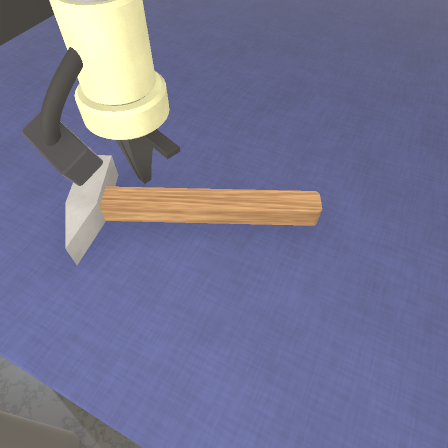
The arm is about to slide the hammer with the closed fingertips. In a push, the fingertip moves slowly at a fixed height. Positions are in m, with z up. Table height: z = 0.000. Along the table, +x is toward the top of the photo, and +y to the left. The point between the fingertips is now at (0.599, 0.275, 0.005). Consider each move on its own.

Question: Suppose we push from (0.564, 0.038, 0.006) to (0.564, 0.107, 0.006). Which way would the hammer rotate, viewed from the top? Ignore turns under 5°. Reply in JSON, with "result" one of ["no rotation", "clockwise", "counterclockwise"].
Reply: {"result": "no rotation"}

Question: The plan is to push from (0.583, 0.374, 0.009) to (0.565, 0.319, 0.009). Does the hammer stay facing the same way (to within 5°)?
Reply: Yes

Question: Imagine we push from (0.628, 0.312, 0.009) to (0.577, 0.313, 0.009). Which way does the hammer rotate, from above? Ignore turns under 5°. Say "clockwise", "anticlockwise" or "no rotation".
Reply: no rotation

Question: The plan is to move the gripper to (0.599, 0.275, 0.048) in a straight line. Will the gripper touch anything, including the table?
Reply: No.

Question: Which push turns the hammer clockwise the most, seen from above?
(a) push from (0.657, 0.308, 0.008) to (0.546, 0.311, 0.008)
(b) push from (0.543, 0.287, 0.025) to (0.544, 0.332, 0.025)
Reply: (b)
